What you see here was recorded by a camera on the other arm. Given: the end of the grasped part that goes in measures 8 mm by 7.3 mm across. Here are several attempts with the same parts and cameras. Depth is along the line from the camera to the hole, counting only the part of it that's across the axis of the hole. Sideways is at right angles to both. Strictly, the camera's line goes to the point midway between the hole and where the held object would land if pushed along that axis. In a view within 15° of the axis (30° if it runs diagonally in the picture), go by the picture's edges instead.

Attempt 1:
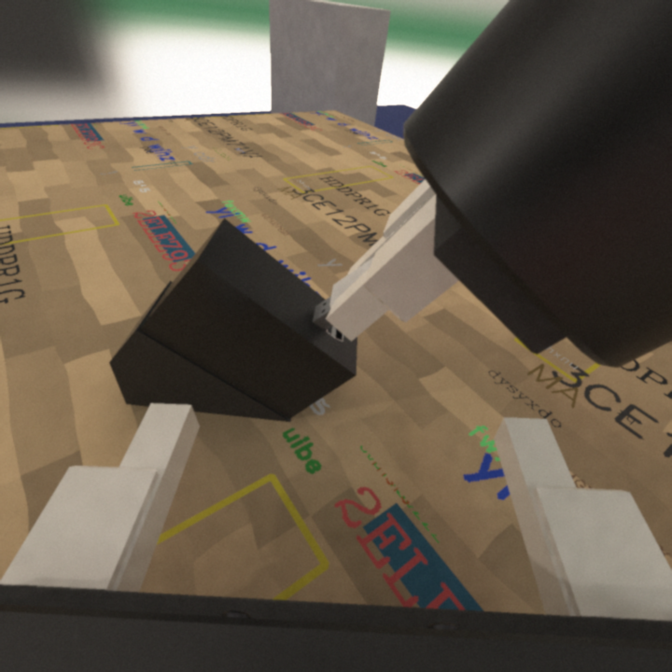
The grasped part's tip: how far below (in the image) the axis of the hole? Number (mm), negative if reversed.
-6.8
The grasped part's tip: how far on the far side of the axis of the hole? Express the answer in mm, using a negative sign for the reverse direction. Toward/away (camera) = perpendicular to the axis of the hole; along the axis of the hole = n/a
-4.9
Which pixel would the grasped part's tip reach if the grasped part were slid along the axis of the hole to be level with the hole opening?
(319, 320)

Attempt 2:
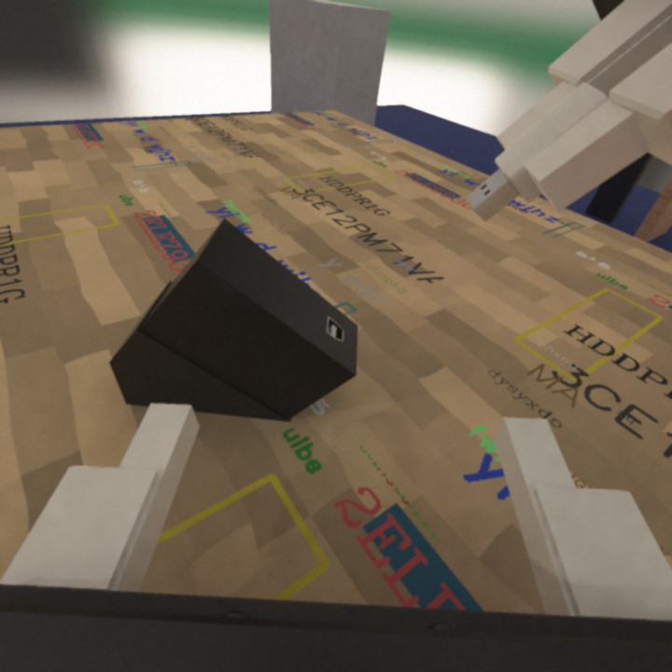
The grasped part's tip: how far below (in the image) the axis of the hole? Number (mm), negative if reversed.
-2.9
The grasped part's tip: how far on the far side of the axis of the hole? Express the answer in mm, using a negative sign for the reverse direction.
1.3
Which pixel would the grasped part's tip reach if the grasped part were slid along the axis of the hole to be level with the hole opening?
(332, 323)

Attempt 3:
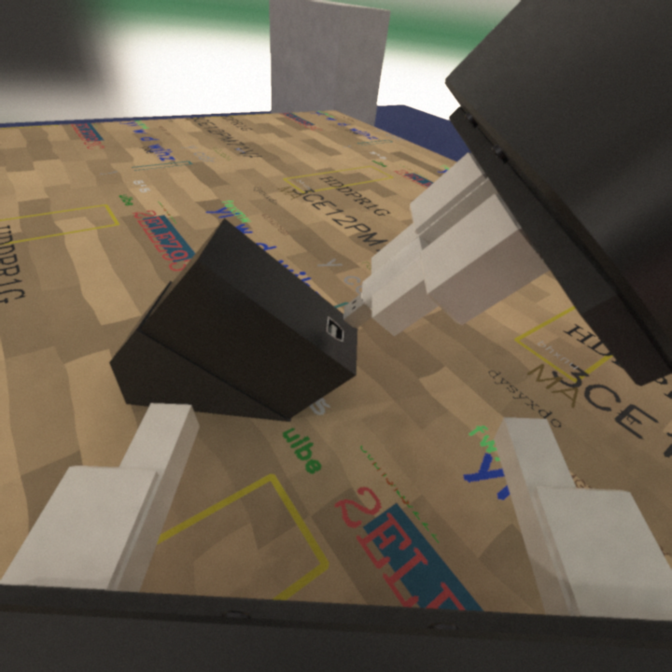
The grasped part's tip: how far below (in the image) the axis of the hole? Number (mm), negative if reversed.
0.0
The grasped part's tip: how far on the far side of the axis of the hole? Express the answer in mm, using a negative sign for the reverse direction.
0.0
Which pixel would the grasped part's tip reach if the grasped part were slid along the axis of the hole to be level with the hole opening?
(335, 330)

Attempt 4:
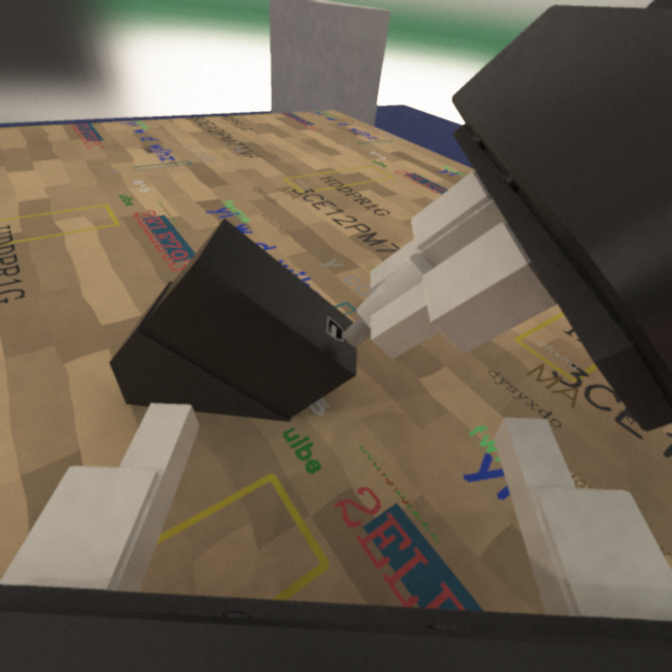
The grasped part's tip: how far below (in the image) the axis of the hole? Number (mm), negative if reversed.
6.5
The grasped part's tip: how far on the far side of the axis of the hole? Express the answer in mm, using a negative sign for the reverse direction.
-3.6
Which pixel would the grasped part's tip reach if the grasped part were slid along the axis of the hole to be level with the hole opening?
(341, 346)

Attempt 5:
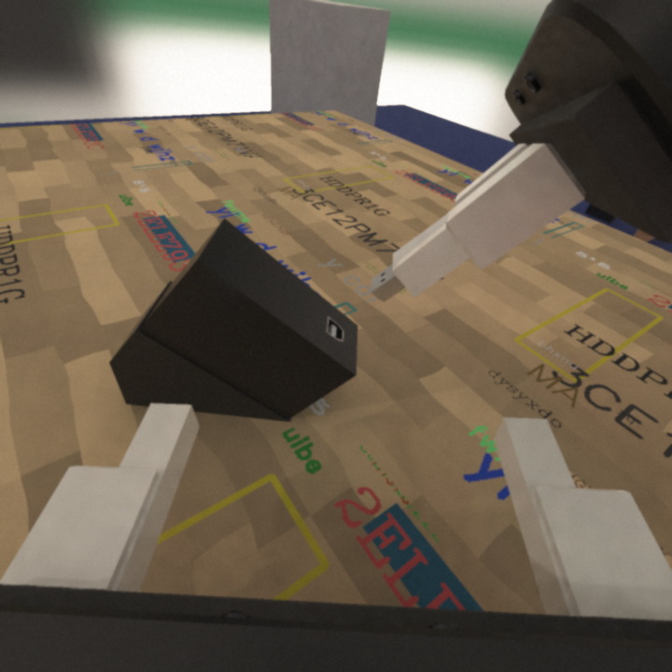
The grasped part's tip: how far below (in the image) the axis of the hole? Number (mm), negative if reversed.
-1.8
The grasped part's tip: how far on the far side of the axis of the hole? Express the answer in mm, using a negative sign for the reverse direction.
3.8
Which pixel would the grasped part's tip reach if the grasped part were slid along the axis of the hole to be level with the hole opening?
(336, 323)

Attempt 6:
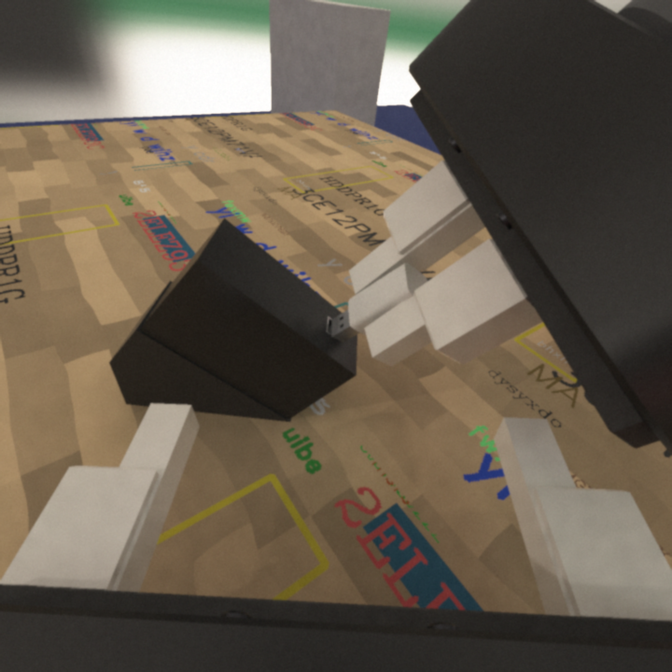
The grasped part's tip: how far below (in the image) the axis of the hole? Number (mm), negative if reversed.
1.2
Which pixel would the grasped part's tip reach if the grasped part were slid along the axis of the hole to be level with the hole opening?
(336, 332)

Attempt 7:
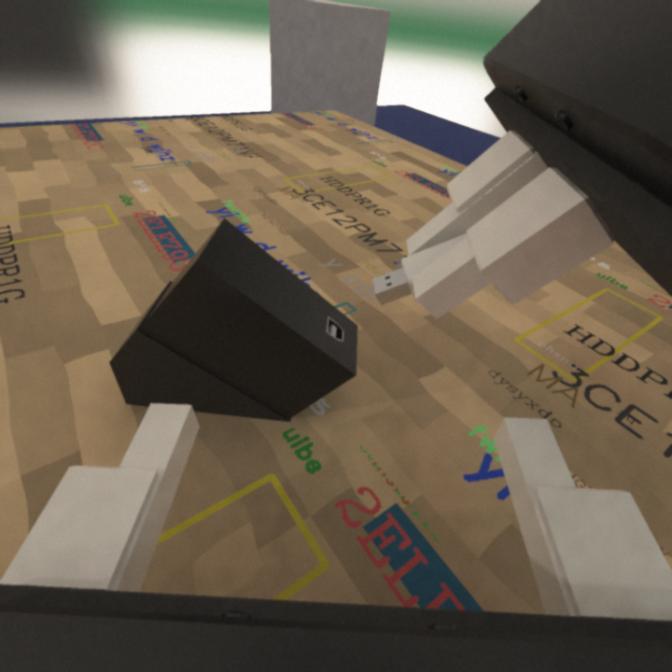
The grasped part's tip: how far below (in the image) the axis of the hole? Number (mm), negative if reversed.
-1.4
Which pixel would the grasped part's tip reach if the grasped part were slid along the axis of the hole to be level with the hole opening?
(333, 327)

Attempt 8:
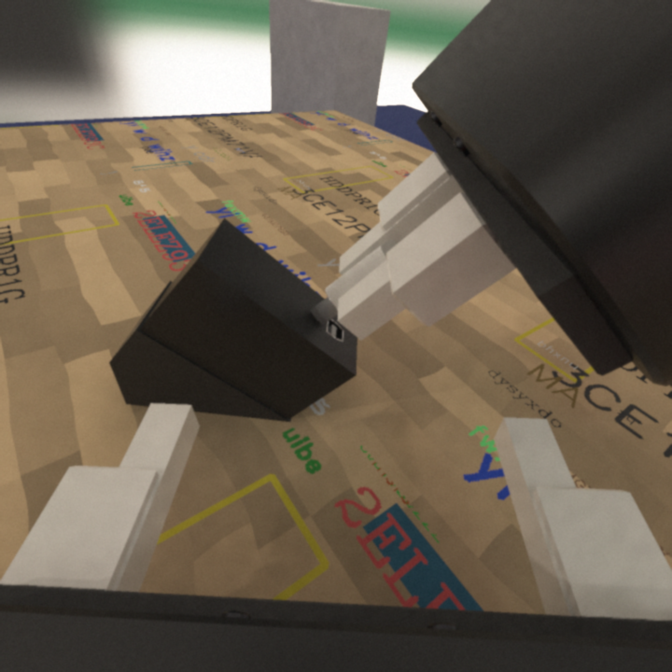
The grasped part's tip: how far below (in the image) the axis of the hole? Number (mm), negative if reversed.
-8.4
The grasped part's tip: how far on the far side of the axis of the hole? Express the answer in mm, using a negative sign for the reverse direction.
-4.2
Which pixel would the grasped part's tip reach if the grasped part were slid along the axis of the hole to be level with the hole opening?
(317, 316)
